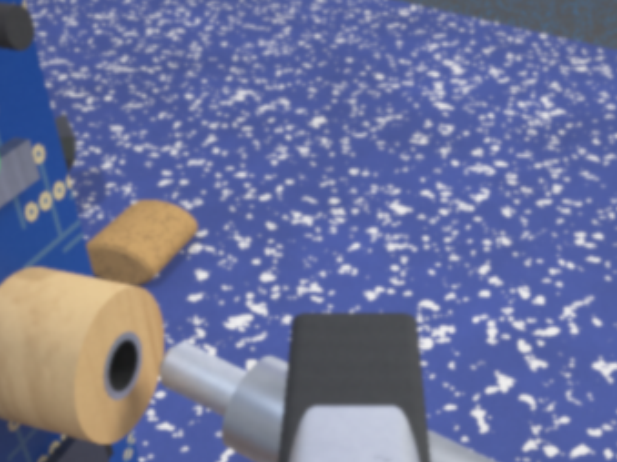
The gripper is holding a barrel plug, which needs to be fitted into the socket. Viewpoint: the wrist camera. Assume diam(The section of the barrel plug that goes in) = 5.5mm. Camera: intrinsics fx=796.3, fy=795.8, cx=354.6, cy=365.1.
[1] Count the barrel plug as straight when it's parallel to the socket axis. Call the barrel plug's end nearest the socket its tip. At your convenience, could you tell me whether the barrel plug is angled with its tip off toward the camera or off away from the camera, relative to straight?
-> Away
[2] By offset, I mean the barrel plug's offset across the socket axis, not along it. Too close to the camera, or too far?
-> Too far.
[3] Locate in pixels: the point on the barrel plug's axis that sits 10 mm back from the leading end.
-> x=244, y=398
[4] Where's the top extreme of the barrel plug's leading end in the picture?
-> x=177, y=346
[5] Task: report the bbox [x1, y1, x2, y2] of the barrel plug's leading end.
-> [159, 346, 180, 377]
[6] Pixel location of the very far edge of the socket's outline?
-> x=136, y=368
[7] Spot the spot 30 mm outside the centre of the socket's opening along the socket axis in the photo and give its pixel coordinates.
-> x=390, y=426
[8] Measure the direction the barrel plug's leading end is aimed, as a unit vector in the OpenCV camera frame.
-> [-0.87, -0.40, 0.29]
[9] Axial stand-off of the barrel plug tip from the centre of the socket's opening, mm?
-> 3.2 mm
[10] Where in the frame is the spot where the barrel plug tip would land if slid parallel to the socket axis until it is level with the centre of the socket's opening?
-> x=145, y=356
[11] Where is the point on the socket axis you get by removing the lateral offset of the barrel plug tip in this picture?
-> x=149, y=371
